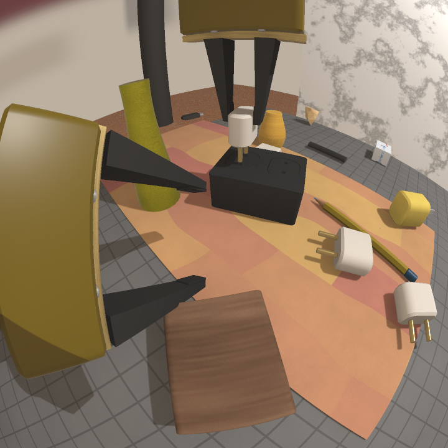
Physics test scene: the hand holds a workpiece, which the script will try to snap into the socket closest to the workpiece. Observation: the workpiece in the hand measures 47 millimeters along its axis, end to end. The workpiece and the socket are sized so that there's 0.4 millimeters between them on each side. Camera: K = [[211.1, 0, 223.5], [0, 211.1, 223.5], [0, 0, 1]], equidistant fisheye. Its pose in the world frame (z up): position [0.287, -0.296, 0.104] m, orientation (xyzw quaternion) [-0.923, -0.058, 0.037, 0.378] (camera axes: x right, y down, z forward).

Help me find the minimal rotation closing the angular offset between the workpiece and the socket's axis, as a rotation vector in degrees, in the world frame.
[0, 0, 0]

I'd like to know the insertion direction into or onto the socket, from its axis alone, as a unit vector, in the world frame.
[0.00, 0.00, -1.00]

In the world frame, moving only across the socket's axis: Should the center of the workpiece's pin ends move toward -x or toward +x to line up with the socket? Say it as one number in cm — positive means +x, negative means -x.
0.0

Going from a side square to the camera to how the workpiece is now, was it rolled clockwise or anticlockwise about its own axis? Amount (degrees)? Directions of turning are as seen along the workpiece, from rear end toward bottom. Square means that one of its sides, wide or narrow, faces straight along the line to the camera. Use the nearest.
Clockwise, 16°

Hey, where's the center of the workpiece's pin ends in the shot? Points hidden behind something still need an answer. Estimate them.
(242, 157)

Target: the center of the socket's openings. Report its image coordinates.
(242, 159)

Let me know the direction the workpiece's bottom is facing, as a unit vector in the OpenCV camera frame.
[0.02, 0.70, 0.71]

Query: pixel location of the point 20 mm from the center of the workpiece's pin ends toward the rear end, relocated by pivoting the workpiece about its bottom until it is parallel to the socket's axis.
(243, 138)

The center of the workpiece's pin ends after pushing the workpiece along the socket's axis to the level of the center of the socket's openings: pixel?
(242, 159)
